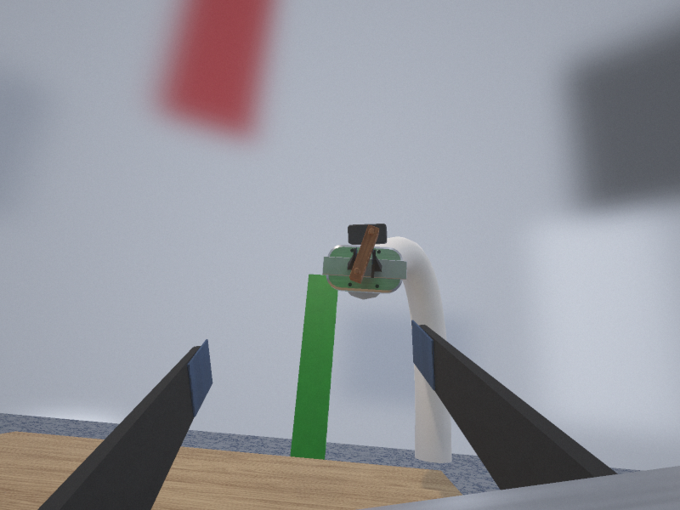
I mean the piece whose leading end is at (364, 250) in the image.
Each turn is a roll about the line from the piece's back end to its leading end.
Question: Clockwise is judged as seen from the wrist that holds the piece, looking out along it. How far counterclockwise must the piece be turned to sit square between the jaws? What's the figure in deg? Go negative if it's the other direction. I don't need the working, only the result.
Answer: -17
